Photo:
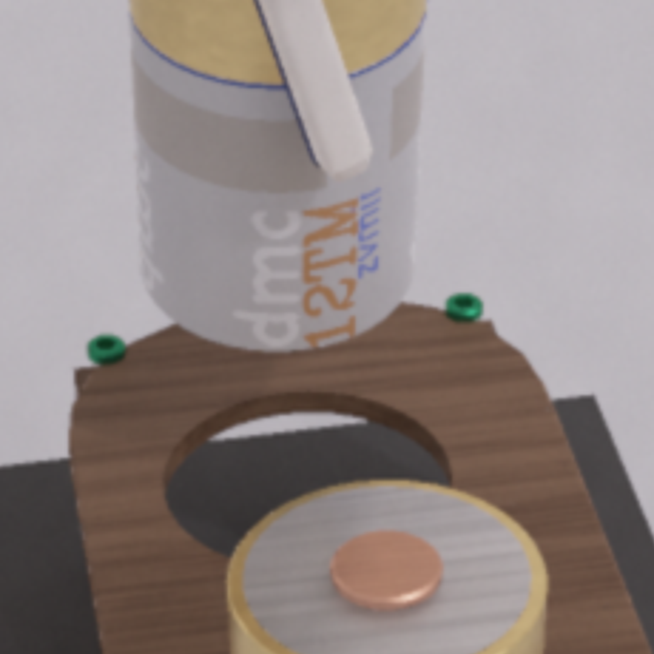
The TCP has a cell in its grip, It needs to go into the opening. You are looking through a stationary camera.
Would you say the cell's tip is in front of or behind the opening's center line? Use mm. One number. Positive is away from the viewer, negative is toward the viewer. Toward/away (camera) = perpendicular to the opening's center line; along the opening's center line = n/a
7.9

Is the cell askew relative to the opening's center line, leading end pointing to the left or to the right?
left

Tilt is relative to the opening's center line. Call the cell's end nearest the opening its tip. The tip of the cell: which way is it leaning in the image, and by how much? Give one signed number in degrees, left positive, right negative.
2°

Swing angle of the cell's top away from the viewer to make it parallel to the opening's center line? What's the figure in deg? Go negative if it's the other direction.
5

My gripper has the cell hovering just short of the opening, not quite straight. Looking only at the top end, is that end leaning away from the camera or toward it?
Toward the camera.

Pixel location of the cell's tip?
(277, 264)

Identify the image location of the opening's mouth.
(306, 477)

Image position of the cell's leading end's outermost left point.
(140, 265)

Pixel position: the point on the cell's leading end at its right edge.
(414, 263)

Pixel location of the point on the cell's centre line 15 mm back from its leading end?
(277, 134)

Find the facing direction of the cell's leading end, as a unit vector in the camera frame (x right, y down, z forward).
[0.01, 0.68, 0.74]

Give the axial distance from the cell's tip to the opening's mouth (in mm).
19.5 mm

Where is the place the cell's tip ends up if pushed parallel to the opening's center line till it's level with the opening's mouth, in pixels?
(282, 429)

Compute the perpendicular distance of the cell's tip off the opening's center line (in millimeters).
8.2 mm

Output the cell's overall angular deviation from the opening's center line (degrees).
6°
